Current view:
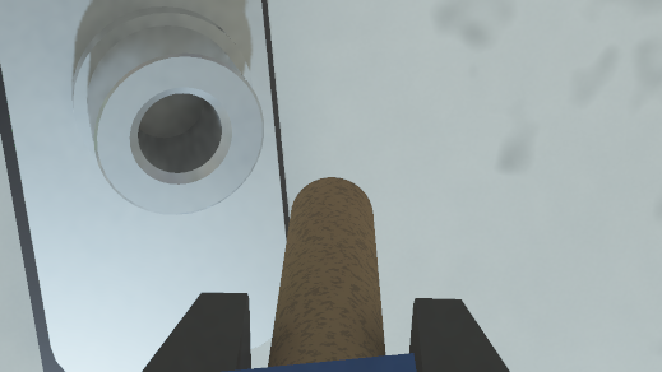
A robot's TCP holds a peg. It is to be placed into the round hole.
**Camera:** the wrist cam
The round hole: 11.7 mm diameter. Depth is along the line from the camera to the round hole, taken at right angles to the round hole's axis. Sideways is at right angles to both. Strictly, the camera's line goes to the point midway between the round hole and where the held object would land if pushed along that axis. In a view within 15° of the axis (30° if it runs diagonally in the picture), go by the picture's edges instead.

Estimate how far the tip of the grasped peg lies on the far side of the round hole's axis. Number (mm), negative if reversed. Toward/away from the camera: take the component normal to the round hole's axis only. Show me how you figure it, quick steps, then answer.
Tip at (331, 216), round hole at (181, 136)
Gap along the axis ≈ 13.2 mm
Pushed straight in, it lands at (306, 181)
Its miss has a component of 102.4 px away from the camera
Scale that way ≈ 6.5 px/mm
Offset = 102.4 / 6.5 = 15.8 mm
So: 15.8
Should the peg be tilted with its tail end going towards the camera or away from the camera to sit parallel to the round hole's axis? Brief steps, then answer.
Tip at (331, 216)
30 mm back along its center line: (328, 318)
If it were straight, that would be at (413, 330)
The difference has a component of 48.0 px towards the camera
At about 8.17 px/mm, that's 48.0 / 8.17 = 5.9 mm
Its tail end leans asin(5.9 / 30) = 11° that way, so its tip points away from the camera
So: away
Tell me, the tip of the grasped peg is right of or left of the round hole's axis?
right
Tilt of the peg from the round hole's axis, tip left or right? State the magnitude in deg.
right, 13°
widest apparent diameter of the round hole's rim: 86 px
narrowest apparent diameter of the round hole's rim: 78 px
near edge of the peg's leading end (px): (313, 181)
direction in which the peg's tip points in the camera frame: [0.01, -0.17, 0.99]
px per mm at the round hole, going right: 7.4
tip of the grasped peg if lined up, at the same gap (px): (196, 169)
